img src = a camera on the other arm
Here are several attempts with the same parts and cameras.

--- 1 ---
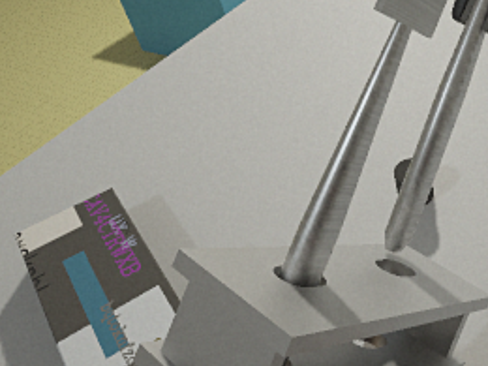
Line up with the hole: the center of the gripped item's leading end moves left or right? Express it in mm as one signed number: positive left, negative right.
-3

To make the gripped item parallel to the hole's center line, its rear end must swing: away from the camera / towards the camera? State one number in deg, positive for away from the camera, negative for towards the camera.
0.6

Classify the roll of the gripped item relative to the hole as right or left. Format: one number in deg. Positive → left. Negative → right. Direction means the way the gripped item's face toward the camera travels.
-9.3

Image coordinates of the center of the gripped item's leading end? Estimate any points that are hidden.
[393, 249]

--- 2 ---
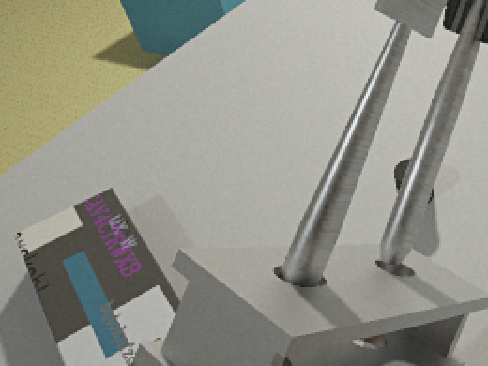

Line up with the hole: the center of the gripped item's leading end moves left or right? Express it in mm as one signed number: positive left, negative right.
-2

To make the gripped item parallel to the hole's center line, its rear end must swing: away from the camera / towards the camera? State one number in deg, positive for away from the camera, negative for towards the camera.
-12.0

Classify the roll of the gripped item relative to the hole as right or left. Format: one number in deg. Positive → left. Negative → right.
1.7

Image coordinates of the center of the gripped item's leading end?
[389, 262]

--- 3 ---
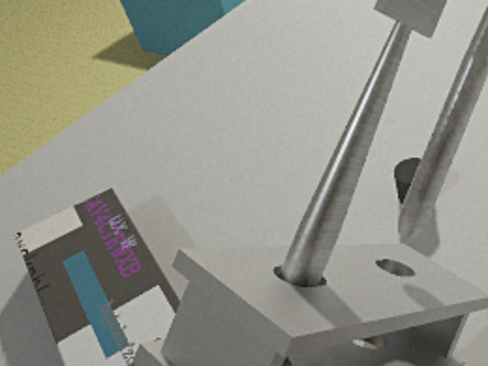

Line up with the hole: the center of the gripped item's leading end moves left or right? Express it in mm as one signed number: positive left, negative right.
-1

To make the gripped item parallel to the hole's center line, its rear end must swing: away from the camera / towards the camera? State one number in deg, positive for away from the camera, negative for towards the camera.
-1.1

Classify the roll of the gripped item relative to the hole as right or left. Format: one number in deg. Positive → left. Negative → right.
-14.9

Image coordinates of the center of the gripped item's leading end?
[406, 234]

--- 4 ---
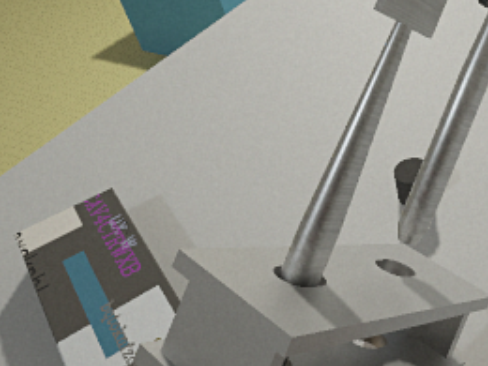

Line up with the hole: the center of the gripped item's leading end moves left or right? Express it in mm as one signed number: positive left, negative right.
0

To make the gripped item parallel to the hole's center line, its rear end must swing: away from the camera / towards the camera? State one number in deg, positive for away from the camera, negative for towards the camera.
0.0

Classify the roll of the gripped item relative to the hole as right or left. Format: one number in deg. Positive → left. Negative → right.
0.0

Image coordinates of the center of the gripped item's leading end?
[406, 241]

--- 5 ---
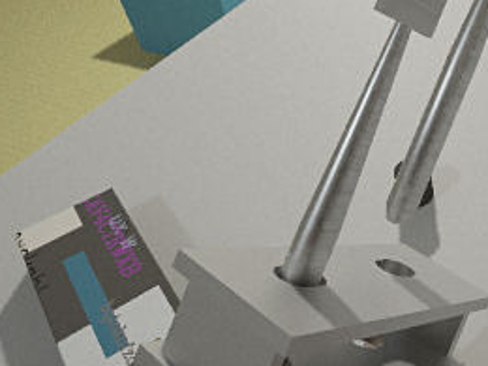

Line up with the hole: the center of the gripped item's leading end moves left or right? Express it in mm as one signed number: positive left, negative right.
-5

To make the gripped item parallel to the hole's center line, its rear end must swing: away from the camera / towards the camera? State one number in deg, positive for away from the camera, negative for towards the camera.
-0.7

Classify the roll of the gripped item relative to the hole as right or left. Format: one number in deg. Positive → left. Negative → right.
0.0

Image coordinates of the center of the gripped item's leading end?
[395, 221]

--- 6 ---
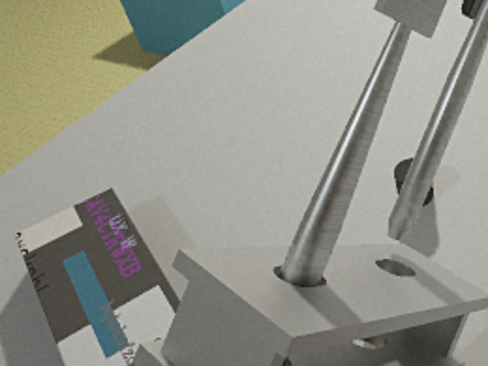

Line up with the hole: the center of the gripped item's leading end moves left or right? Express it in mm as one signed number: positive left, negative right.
-3

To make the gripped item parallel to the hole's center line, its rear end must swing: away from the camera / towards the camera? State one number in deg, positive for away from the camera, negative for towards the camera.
0.0

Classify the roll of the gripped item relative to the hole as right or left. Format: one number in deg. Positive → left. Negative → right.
-19.0

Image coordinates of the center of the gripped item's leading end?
[395, 237]

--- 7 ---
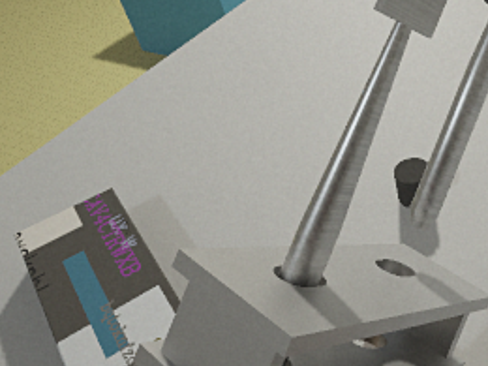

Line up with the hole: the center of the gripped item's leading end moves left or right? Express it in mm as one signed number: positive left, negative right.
1

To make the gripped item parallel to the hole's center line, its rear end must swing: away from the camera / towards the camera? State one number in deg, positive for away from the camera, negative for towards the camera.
-2.8

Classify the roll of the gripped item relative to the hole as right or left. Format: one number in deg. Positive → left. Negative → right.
0.0

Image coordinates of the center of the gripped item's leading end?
[418, 226]

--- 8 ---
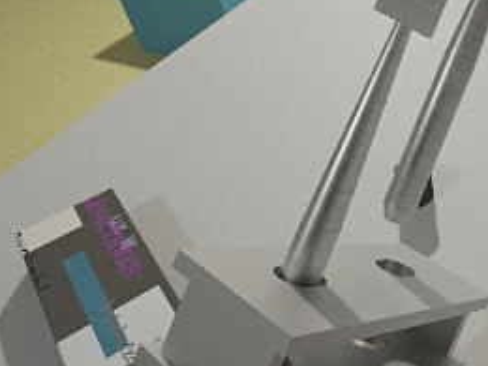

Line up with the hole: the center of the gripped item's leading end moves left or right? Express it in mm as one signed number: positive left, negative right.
-5

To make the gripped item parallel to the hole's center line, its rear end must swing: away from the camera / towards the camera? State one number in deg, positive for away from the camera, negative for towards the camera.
0.0

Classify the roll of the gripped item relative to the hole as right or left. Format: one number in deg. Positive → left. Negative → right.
21.3

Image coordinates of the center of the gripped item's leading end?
[393, 220]
